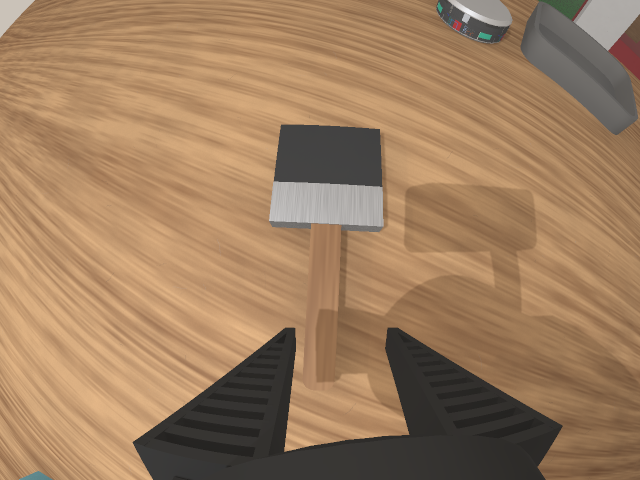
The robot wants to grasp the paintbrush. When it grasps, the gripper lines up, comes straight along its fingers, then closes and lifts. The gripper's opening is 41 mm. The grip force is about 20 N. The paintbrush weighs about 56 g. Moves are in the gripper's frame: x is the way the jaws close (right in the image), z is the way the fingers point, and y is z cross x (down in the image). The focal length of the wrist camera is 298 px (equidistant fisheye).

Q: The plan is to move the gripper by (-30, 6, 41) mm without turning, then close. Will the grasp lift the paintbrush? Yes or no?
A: No

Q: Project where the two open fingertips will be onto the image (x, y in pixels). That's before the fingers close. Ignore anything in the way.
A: (251, 311) and (320, 313)

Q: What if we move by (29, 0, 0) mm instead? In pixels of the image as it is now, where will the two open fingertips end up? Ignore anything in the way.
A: (360, 339) and (444, 334)

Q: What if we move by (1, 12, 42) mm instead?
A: (302, 320) and (371, 320)

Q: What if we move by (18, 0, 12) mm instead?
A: (334, 326) and (415, 324)

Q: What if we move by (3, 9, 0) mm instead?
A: (303, 354) and (391, 353)

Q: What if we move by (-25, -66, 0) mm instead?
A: (231, 187) and (333, 187)

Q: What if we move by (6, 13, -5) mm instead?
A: (309, 367) and (398, 365)

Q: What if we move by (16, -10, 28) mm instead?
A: (330, 295) and (406, 294)

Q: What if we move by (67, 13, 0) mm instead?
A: (434, 357) and (502, 348)
